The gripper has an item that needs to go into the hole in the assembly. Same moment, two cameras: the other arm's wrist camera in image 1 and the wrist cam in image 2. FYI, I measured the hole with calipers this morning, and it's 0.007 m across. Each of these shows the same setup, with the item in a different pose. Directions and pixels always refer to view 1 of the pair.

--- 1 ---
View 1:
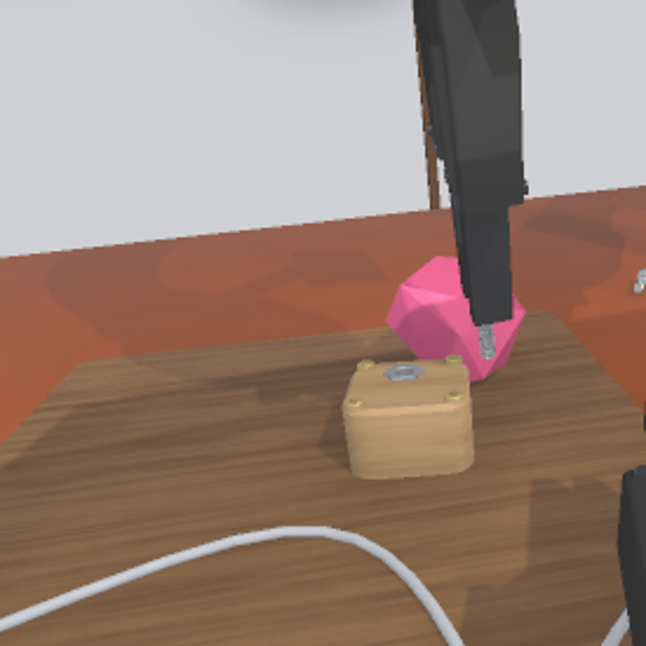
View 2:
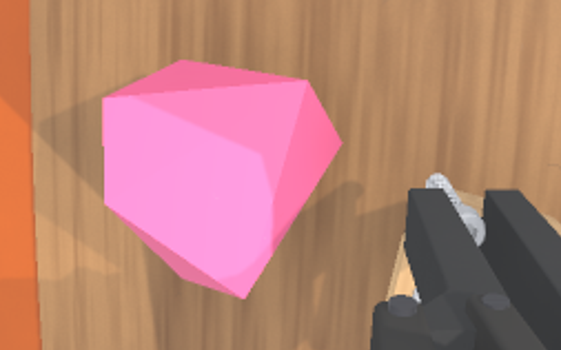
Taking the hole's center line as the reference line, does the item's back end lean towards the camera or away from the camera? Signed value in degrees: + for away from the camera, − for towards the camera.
-20
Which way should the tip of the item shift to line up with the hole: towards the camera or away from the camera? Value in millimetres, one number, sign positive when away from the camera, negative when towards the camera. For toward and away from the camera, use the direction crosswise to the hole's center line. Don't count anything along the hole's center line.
-6.7
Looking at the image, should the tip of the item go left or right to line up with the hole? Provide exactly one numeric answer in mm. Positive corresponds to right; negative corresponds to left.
-34.0
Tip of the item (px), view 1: (488, 354)

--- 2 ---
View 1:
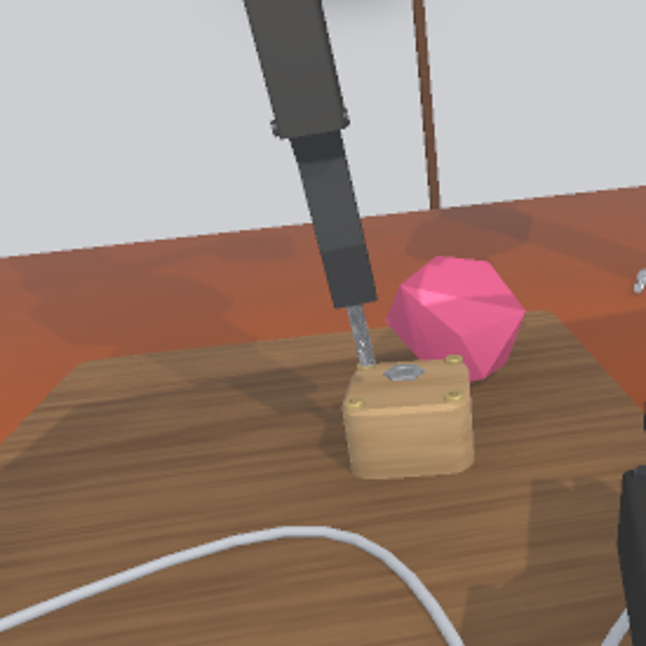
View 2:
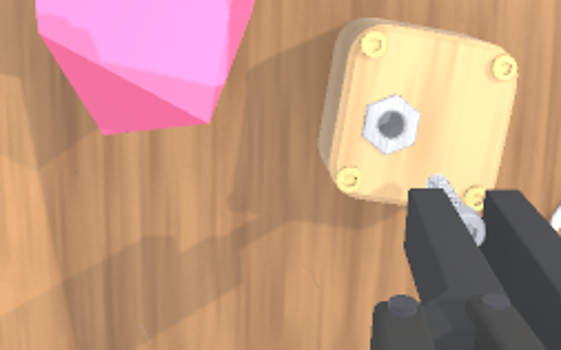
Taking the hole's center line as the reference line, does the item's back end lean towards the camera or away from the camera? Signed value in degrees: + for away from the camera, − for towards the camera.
1
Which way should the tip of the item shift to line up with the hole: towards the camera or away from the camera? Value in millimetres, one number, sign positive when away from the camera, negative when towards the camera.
10.7
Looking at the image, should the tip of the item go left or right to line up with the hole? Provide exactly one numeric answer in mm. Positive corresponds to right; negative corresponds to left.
13.0
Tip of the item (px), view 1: (368, 363)

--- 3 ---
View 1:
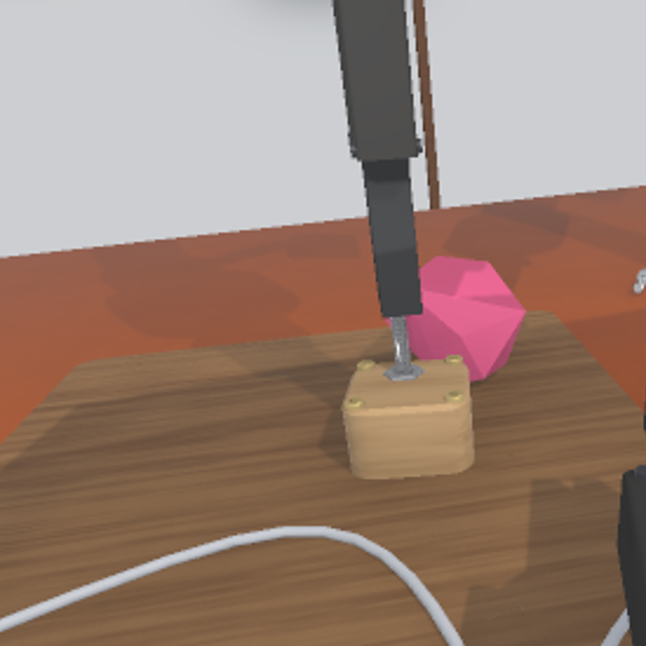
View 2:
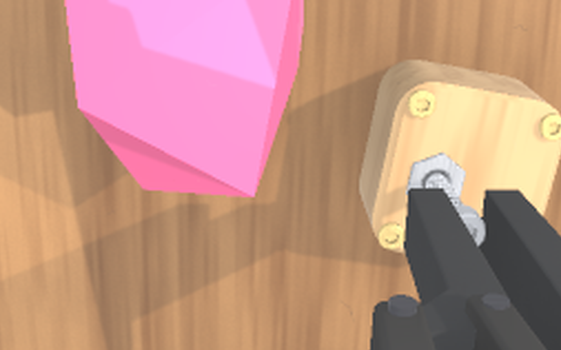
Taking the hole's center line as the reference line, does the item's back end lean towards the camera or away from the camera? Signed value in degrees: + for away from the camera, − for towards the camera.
0
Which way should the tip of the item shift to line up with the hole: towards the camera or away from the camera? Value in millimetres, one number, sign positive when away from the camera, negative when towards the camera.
0.0
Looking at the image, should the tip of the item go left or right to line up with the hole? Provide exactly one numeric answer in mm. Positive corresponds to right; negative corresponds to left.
0.0
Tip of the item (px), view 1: (403, 370)

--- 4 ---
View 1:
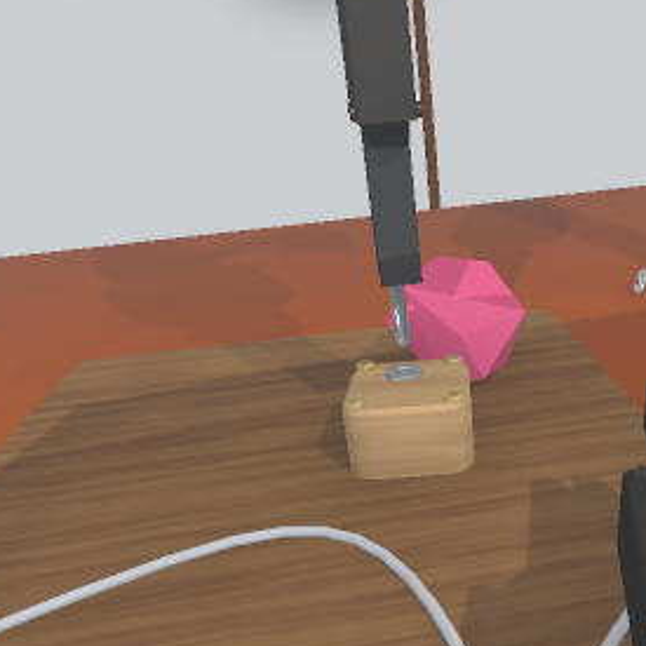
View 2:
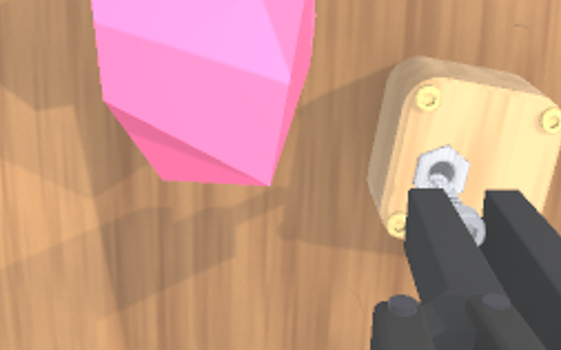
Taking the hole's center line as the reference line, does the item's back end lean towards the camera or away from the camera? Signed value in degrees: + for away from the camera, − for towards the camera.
0
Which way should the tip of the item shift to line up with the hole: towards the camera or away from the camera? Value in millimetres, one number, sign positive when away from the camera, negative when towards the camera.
-3.9
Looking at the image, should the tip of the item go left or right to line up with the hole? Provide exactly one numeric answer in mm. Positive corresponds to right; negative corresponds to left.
-1.0
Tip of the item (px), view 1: (403, 341)

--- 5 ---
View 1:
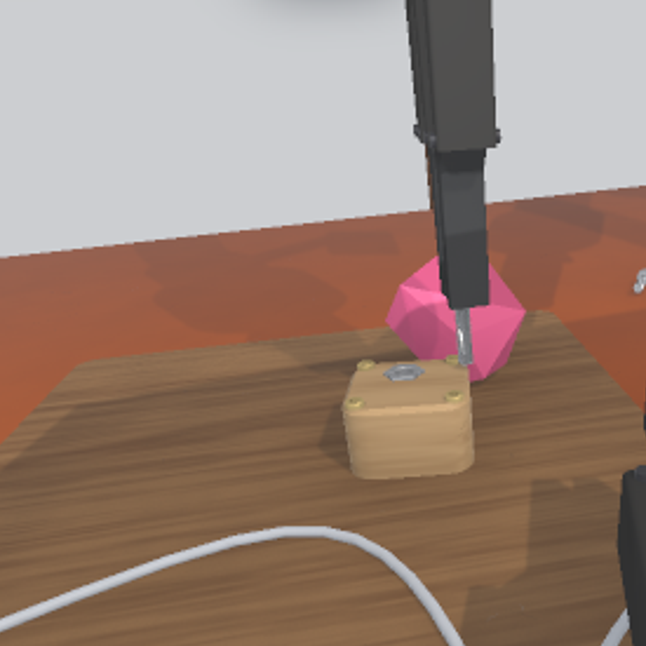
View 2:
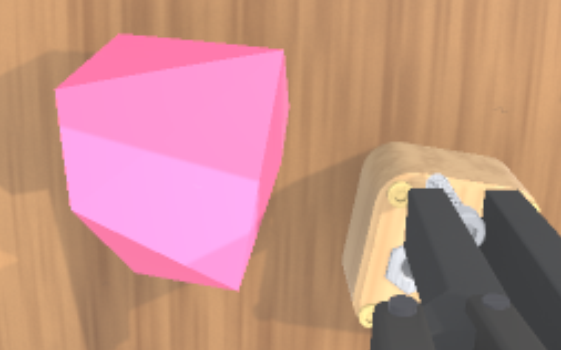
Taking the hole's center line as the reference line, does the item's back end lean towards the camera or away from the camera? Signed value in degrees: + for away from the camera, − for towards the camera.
0
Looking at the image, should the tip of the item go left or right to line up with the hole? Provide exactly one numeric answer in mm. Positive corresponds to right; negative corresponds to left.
-24.5
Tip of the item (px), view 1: (465, 362)

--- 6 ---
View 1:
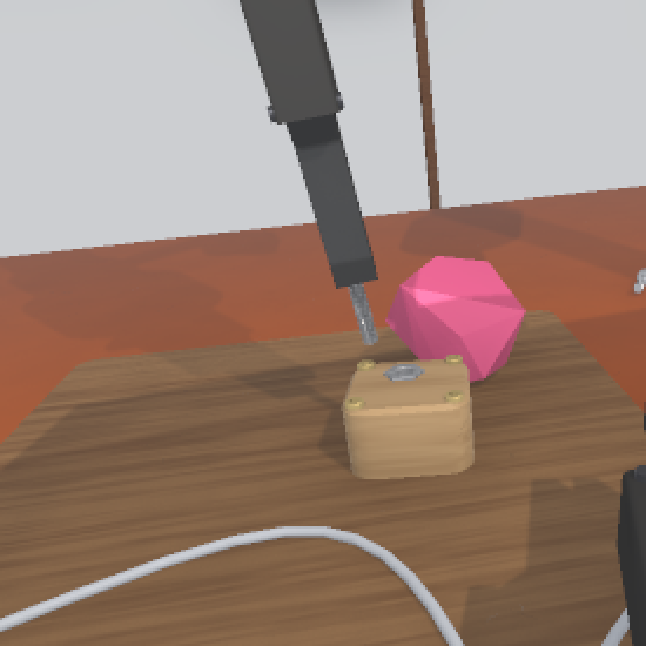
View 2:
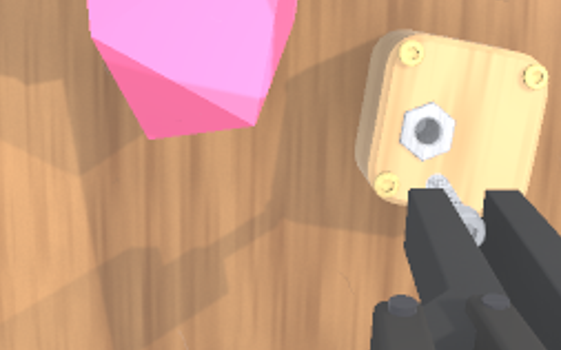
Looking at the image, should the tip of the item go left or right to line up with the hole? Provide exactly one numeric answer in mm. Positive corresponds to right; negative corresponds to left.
11.1
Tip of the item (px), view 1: (371, 341)
